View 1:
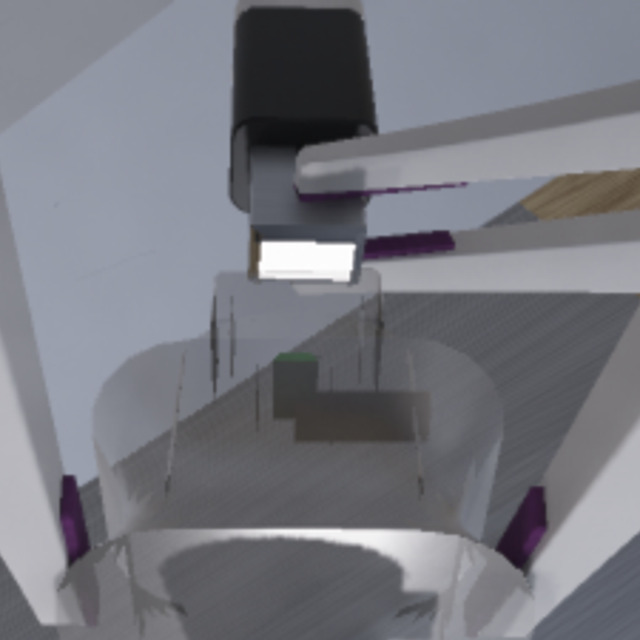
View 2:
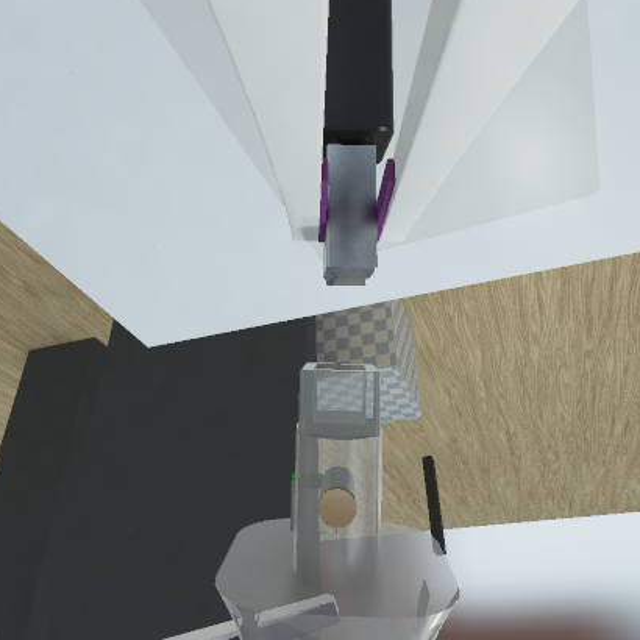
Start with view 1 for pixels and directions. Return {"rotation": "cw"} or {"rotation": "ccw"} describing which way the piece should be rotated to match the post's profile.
{"rotation": "cw"}
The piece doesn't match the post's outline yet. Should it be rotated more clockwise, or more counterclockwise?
It should be rotated more clockwise.
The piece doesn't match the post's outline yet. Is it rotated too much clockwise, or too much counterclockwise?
It's rotated too much counterclockwise.
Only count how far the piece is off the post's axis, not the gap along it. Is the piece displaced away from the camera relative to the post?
No
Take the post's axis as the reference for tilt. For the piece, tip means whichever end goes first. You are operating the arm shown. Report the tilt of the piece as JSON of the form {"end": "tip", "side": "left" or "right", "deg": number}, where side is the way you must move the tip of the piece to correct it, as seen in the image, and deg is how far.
{"end": "tip", "side": "left", "deg": 1.6}
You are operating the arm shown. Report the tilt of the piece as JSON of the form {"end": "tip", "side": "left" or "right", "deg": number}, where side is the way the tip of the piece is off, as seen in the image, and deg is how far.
{"end": "tip", "side": "right", "deg": 1.6}
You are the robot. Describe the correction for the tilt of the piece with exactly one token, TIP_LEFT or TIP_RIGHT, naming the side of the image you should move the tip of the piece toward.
TIP_LEFT
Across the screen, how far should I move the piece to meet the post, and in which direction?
1.9 mm to the right
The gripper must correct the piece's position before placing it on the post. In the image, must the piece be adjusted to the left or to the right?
To the right
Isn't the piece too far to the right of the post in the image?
No
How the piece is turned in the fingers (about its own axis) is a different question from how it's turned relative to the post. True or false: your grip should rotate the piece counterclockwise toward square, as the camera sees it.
False
